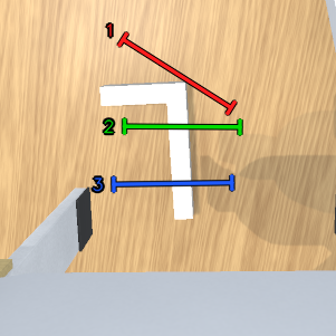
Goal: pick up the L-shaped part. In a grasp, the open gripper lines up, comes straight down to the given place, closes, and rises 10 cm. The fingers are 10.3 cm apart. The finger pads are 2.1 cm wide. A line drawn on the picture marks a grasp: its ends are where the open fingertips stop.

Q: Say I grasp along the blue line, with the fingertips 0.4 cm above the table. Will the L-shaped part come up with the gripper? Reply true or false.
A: true
